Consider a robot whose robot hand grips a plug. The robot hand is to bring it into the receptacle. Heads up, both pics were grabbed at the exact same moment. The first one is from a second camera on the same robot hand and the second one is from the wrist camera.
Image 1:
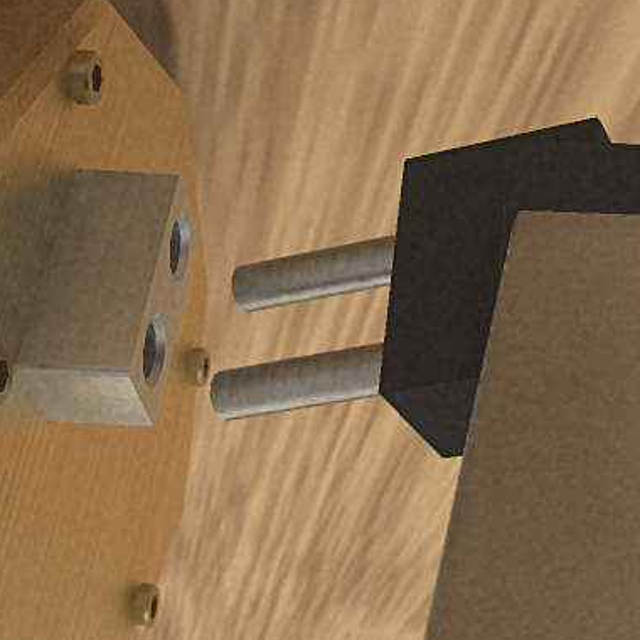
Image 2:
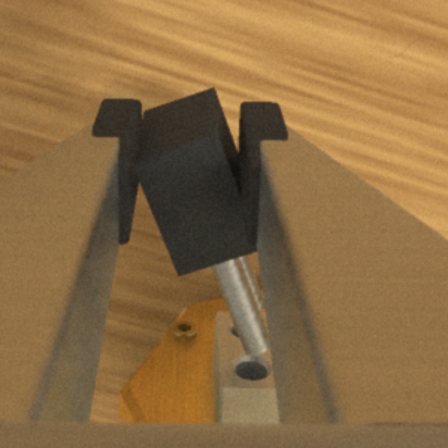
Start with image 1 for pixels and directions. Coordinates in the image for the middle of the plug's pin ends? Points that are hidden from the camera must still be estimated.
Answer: [234, 340]

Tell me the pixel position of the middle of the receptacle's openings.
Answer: [167, 297]

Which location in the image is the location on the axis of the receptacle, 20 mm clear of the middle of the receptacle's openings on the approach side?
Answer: [370, 308]

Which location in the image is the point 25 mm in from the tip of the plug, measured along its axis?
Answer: [471, 297]

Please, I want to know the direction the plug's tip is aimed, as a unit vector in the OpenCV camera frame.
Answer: [-0.94, 0.18, 0.28]

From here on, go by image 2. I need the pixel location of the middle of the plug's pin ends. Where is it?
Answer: [255, 326]

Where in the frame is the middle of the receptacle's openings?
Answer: [249, 347]

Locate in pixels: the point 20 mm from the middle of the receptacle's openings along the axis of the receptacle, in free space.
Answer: [257, 249]

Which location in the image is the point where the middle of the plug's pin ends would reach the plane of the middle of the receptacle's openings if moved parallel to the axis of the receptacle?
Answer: [252, 361]

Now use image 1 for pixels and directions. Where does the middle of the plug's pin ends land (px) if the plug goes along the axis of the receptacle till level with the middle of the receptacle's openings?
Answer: [158, 336]

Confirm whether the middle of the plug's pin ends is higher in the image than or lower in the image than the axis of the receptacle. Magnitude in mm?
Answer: Lower, 3.8 mm

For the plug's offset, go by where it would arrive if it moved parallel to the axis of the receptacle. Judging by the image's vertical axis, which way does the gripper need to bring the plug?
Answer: Up

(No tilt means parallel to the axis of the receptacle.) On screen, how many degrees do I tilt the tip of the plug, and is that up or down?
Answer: 12°, up

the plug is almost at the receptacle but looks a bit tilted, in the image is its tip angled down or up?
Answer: its tip is angled down.

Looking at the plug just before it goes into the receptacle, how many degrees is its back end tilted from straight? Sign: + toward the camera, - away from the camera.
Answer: +19°

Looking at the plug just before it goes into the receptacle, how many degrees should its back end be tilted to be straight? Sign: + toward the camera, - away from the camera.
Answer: -19°

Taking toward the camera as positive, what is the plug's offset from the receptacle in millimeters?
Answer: 2.0 mm

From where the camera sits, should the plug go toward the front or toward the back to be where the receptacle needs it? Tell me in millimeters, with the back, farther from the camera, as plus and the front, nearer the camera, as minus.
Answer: +2.0 mm
